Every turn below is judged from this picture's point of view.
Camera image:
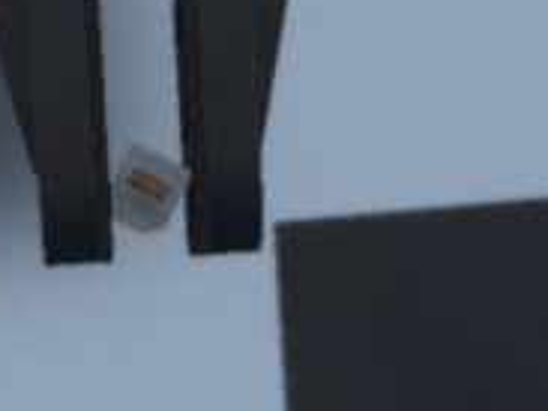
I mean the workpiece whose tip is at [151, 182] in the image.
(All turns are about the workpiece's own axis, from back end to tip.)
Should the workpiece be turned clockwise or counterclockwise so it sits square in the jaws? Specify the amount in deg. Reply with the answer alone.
Counterclockwise, 31 degrees
